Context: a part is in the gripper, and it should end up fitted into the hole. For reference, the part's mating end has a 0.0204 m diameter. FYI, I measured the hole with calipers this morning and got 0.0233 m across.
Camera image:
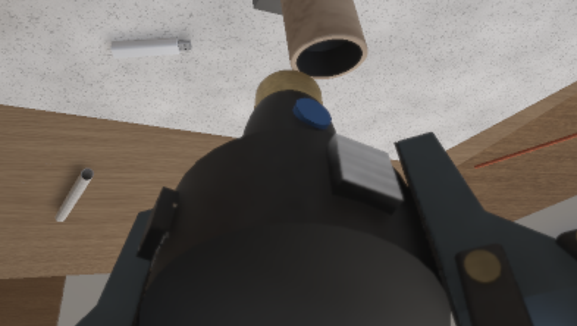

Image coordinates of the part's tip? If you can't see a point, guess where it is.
(288, 96)

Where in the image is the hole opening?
(329, 59)

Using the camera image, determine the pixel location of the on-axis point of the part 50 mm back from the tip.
(292, 238)

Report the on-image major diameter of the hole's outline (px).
67 px

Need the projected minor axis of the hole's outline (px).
37 px

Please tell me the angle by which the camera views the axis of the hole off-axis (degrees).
57°

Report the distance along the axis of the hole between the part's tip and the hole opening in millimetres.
16.4 mm

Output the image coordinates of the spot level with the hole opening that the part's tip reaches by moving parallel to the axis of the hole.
(282, 53)

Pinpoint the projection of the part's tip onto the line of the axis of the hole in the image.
(338, 101)

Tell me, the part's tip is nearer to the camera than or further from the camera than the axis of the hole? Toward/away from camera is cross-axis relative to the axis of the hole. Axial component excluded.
Nearer

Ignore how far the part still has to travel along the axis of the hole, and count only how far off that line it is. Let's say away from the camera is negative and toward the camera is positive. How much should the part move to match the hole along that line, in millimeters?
-8.7 mm

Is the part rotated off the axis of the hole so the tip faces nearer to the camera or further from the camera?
Further

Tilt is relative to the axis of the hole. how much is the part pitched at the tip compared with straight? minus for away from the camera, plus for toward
-27°

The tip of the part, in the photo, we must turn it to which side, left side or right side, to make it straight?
left

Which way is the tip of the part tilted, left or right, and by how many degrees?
Right, 2 degrees

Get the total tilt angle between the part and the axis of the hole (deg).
27°
